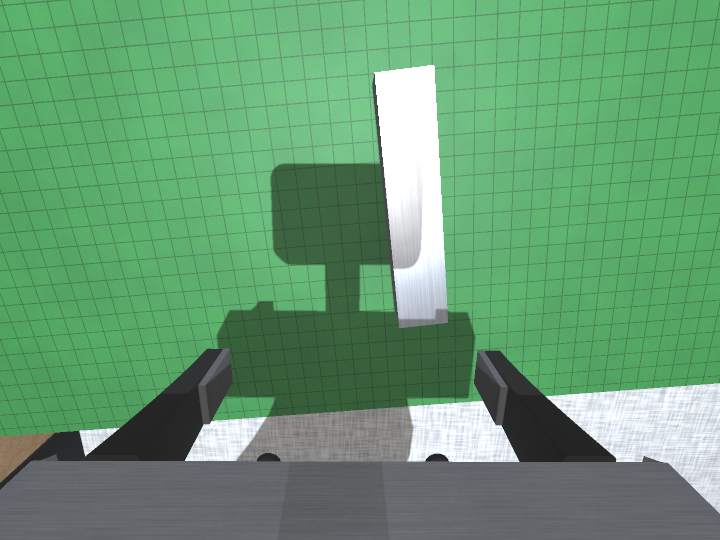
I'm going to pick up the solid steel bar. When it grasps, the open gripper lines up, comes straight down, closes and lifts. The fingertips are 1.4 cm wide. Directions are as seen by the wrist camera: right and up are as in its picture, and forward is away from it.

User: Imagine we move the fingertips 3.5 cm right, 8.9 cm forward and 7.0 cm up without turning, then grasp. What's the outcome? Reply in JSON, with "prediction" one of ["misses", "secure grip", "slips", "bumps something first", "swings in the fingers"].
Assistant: {"prediction": "secure grip"}

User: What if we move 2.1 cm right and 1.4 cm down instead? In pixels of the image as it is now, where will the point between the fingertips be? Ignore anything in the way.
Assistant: (410, 405)

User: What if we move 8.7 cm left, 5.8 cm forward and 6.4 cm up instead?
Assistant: (188, 214)

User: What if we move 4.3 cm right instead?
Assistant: (473, 365)

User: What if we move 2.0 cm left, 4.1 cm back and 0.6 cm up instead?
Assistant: (272, 384)
